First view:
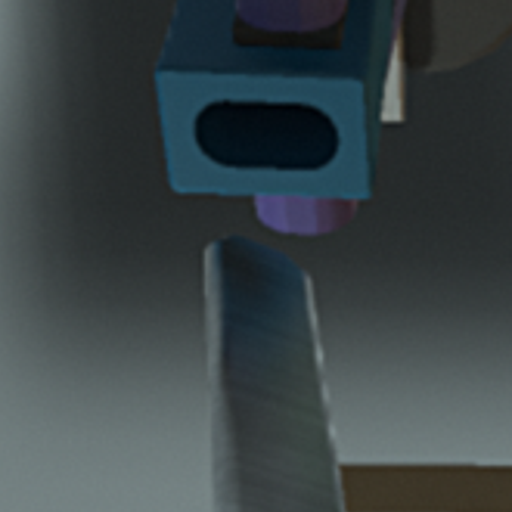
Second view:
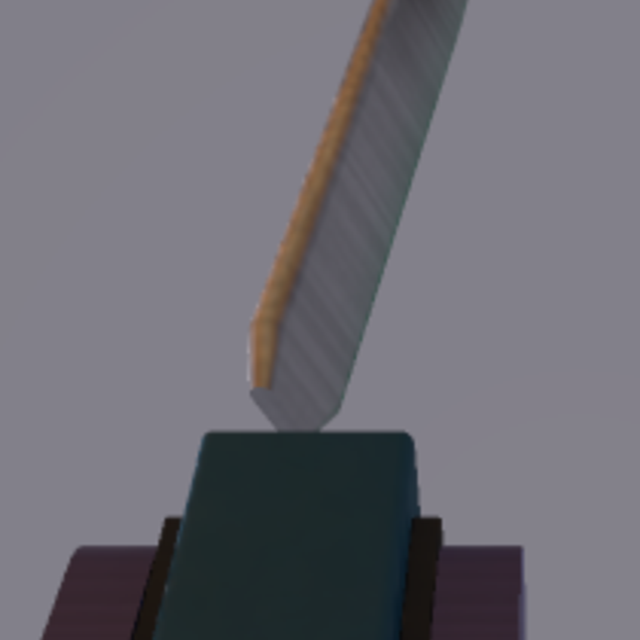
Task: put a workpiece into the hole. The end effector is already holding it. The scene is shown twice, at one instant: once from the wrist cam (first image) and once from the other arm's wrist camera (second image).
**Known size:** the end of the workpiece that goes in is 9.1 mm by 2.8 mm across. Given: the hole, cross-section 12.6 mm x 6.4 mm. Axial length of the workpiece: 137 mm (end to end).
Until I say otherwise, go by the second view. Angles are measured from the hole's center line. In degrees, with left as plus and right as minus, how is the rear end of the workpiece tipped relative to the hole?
-6°
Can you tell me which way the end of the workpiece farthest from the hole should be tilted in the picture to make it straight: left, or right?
Left
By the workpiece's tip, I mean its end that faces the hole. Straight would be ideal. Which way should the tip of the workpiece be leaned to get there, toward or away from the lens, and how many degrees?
Toward the lens, 10°
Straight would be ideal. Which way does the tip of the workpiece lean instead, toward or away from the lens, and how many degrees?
Away from the lens, 10°
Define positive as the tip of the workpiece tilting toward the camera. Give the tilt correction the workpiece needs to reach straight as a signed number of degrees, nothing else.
10
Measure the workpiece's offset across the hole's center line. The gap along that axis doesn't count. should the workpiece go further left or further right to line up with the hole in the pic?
further right
